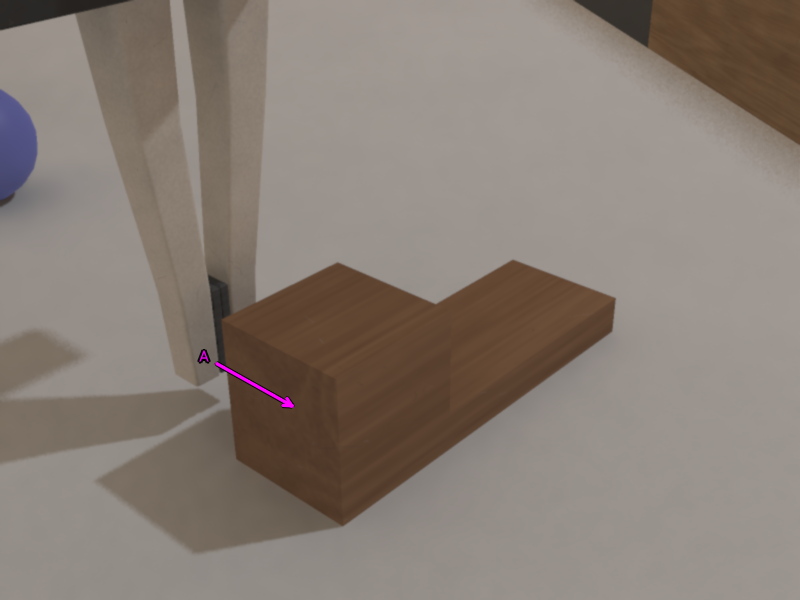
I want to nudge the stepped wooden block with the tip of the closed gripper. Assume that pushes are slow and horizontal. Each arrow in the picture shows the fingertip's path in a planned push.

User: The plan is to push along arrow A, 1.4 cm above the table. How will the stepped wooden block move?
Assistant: It slides, and turns counterclockwise by about 10° (seen from above).
